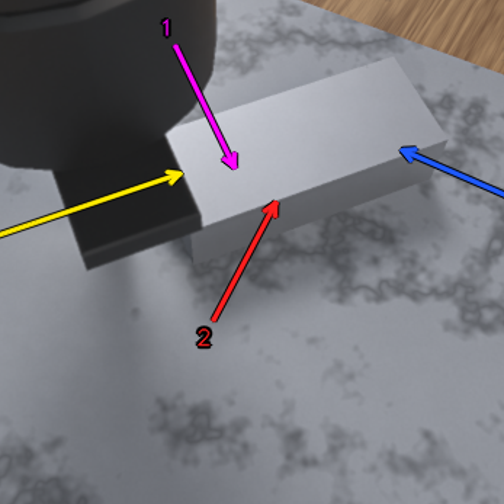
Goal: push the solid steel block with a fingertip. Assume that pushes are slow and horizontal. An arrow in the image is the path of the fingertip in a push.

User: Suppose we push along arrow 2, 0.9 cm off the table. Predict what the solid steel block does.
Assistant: It slides, and turns clockwise by about 15° (seen from above).
